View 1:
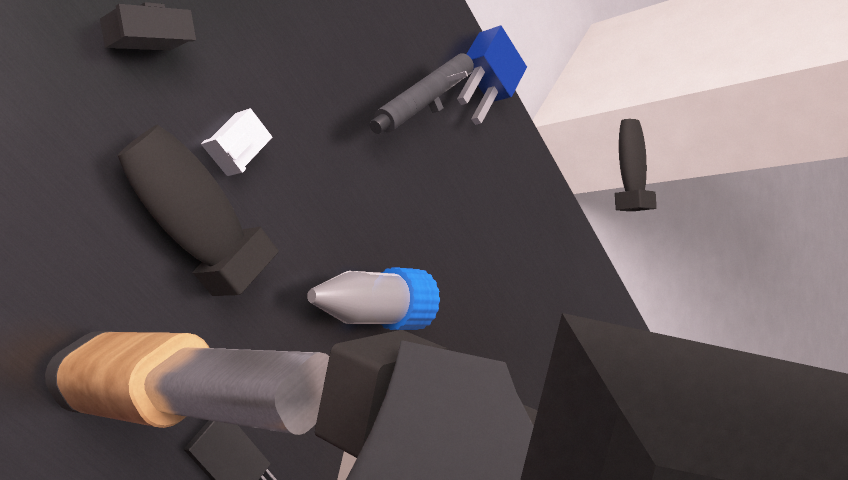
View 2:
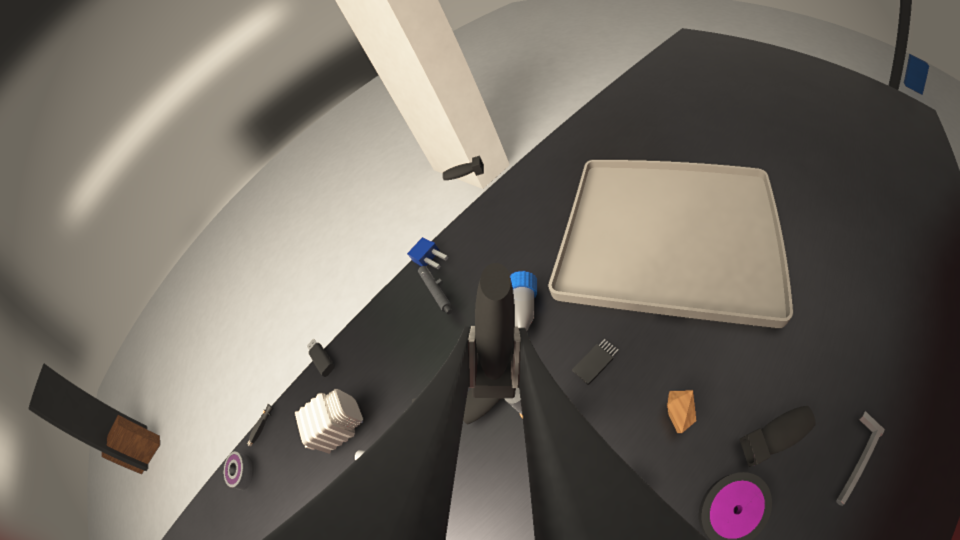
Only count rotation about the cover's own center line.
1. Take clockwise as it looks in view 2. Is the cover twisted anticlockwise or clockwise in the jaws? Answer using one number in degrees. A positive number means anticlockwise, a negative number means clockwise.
0.0
